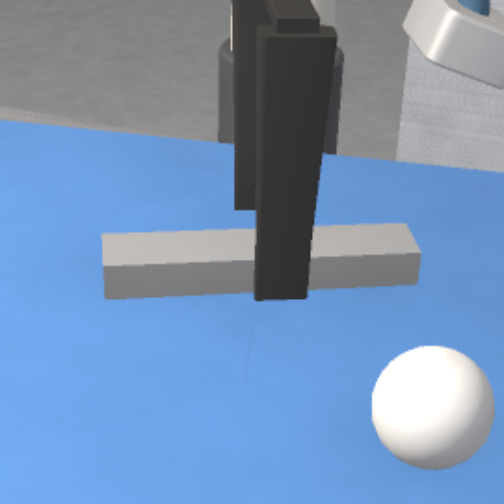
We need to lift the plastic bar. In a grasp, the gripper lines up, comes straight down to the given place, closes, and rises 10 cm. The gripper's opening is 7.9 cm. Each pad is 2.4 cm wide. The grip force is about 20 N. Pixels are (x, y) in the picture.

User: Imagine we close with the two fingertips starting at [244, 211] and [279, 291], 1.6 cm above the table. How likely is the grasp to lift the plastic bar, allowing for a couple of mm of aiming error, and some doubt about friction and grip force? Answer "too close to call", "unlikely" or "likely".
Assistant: too close to call
